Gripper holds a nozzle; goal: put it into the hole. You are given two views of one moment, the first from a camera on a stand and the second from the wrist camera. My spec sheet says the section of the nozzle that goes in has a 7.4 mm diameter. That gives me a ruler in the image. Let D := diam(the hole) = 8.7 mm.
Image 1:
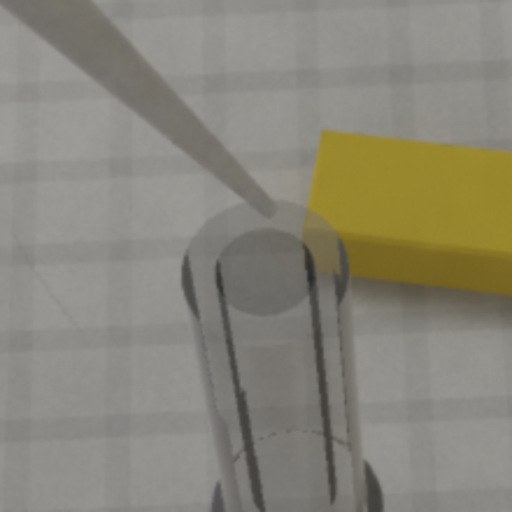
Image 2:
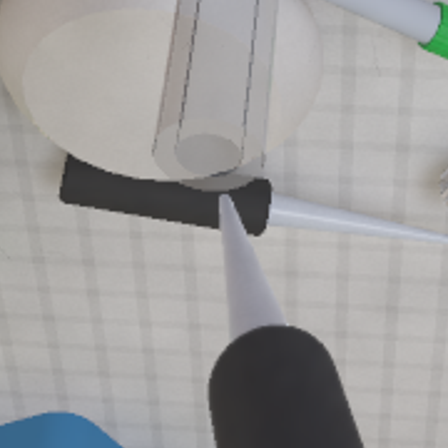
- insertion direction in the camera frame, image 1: [0.02, 0.48, 0.88]
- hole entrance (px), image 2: (208, 155)
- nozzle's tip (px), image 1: (271, 211)

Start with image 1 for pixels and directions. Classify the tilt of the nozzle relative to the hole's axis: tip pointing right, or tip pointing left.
right

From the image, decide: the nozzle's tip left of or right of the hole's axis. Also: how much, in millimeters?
1.2 mm right

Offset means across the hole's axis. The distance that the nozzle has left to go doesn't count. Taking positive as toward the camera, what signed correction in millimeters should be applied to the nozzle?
+2.5 mm
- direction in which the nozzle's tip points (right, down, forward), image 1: [0.56, 0.54, 0.63]
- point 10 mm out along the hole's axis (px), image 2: (200, 222)
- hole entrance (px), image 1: (265, 271)
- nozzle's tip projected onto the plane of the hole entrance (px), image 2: (228, 161)
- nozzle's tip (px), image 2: (224, 199)

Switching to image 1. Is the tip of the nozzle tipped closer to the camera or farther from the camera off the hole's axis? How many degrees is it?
16° closer

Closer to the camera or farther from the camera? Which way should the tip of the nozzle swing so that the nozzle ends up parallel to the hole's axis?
farther
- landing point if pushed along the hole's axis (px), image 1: (275, 245)
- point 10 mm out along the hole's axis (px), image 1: (257, 213)
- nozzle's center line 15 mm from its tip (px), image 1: (162, 108)
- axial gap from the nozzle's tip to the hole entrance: 5.8 mm

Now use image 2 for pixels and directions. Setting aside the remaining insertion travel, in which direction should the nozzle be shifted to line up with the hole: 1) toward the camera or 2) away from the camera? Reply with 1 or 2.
1

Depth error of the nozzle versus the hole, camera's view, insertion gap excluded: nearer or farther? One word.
farther

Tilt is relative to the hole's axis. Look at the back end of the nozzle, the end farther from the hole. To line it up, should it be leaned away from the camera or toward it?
Away

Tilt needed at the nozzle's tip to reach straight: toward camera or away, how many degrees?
Toward, 34°
